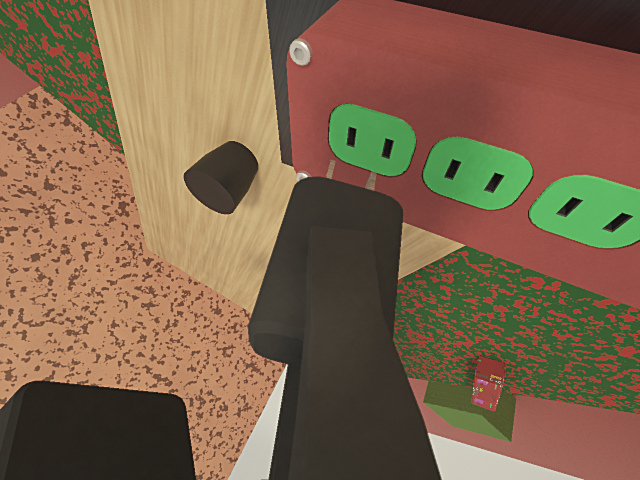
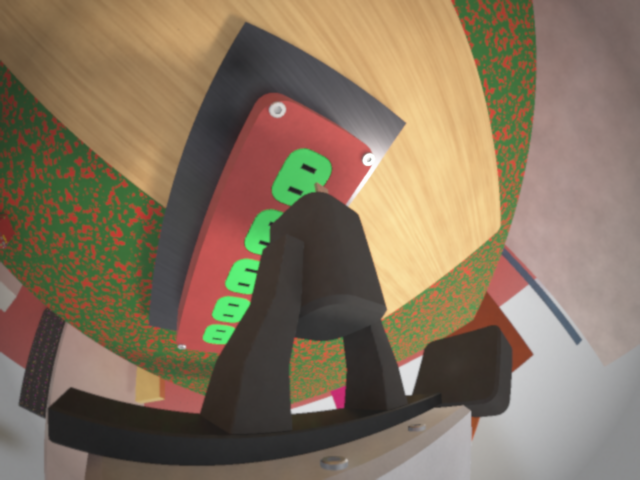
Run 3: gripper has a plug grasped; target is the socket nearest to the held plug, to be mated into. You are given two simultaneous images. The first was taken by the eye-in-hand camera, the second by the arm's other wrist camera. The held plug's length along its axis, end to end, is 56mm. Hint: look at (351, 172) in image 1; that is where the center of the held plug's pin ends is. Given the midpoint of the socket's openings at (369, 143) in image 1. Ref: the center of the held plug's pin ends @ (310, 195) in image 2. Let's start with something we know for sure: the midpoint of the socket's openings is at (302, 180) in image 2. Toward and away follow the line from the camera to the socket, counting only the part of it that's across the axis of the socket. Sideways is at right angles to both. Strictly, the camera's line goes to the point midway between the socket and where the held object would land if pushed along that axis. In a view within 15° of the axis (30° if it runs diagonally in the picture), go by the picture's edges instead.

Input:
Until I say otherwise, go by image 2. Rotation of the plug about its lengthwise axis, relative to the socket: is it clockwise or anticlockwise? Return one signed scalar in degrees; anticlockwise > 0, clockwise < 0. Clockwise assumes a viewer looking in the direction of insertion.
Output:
-9
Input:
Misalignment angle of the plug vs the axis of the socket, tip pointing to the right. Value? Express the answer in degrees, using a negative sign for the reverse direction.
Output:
12
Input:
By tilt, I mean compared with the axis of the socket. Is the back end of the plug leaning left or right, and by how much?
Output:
Left, 12°
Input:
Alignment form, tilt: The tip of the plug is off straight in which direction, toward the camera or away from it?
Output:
The tip is off straight by 7° toward the camera.
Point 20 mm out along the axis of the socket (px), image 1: (345, 182)
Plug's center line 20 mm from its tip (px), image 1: (340, 224)
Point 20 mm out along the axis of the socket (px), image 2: (313, 201)
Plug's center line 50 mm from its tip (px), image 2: (327, 307)
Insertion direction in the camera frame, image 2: [-0.30, -0.62, 0.73]
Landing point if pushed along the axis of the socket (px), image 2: (302, 179)
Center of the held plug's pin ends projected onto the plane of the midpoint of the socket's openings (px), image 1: (369, 142)
